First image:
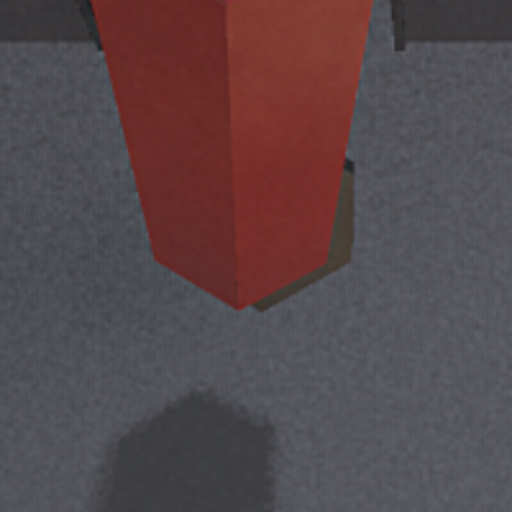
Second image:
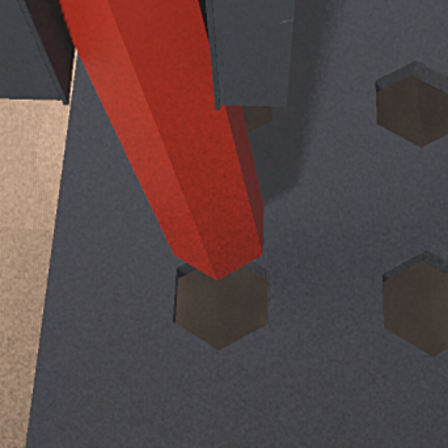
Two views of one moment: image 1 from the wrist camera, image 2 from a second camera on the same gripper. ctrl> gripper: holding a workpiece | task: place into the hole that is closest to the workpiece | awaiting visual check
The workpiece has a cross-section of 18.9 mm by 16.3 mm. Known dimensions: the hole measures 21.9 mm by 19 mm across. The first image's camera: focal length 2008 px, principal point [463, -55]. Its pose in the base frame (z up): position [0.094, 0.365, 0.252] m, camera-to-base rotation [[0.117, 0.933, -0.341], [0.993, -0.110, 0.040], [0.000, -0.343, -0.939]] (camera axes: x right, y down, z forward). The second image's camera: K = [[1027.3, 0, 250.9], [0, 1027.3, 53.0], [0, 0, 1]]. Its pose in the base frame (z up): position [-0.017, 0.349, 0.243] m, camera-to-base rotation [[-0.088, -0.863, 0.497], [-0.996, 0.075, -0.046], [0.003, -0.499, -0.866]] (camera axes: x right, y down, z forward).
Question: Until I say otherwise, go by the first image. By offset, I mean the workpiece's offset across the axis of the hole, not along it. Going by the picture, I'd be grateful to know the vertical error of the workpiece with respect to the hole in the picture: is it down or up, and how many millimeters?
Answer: Down, 5.4 mm
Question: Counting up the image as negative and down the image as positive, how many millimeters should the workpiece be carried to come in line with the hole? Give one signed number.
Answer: -5.4 mm
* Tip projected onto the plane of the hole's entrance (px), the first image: [263, 260]
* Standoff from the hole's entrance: 22.0 mm
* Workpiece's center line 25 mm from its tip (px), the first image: [240, 154]
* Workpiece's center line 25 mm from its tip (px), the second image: [201, 179]
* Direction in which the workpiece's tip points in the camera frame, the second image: [0.09, 0.50, 0.86]
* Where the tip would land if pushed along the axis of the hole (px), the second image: [222, 270]
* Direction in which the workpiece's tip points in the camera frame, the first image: [-0.10, 0.34, 0.94]
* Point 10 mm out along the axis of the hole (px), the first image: [256, 190]
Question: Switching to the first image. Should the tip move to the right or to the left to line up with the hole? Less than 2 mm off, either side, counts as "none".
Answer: none
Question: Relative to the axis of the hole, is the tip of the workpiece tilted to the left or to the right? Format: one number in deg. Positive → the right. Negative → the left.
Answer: -6
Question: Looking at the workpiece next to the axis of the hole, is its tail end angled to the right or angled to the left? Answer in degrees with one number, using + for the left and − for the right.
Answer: -6
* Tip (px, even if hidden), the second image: [220, 232]
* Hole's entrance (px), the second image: [221, 295]
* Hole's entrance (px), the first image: [265, 211]
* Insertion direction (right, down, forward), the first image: [0.00, 0.34, 0.94]
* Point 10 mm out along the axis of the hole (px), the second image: [220, 280]
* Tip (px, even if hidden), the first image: [242, 215]
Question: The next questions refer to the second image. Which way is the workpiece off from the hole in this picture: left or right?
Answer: right
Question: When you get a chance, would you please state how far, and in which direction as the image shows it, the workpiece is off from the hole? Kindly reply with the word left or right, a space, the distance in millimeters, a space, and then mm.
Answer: right 0.6 mm
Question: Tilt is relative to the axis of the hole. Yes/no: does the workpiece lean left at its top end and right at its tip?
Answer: yes
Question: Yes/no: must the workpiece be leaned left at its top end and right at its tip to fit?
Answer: no
